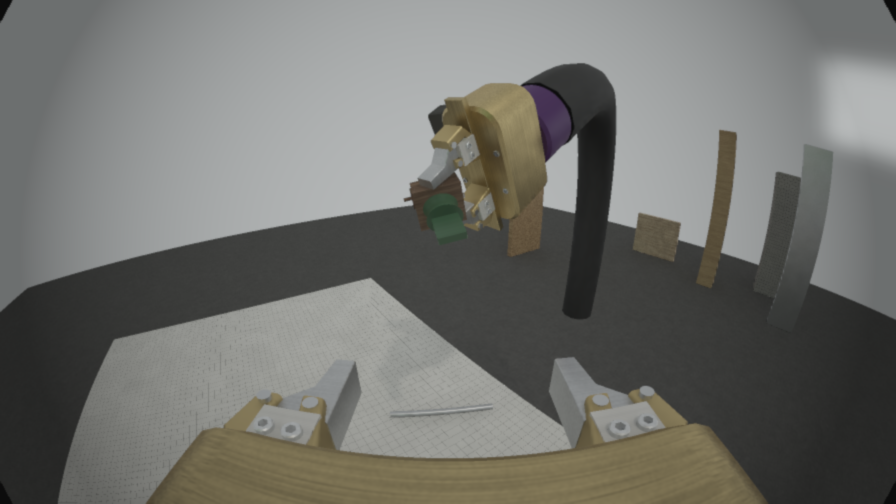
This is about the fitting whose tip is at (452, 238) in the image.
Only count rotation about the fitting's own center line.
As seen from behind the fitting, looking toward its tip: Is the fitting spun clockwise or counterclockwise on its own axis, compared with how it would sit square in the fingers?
Counterclockwise
